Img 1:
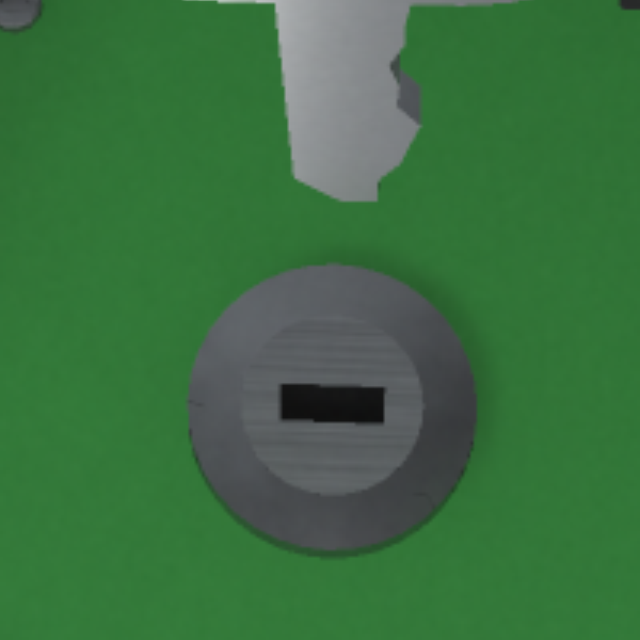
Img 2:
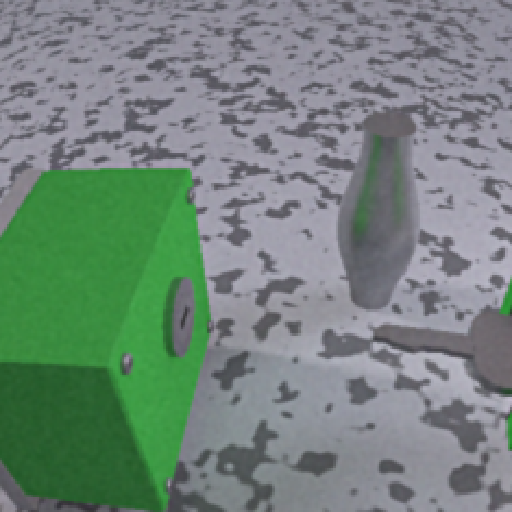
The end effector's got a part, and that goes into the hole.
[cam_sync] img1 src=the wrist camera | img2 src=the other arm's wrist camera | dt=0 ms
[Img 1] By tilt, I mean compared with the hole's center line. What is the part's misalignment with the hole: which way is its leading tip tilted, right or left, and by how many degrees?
Right, 3 degrees
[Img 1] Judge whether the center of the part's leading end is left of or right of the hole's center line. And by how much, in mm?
Right, 0.9 mm
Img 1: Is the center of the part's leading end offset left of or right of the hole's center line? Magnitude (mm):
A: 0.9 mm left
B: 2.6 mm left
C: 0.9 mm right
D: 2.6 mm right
C
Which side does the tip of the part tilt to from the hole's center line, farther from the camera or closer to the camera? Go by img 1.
Closer
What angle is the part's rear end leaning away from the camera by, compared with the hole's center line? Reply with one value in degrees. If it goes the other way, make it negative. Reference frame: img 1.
4
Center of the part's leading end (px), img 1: (359, 182)
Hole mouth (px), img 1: (332, 403)
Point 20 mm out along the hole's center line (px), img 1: (336, 323)
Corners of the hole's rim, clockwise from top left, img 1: (280, 383), (384, 387), (384, 424), (279, 420)
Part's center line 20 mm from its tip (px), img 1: (350, 24)
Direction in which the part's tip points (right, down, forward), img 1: [0.05, 0.51, 0.86]
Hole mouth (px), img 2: (184, 317)
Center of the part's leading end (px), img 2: (372, 335)
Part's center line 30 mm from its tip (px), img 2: (487, 350)
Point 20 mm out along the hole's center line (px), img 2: (261, 322)
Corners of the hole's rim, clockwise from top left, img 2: (187, 303), (188, 310), (181, 331), (180, 324)
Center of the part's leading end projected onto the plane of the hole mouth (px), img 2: (183, 319)
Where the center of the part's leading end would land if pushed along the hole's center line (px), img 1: (344, 404)
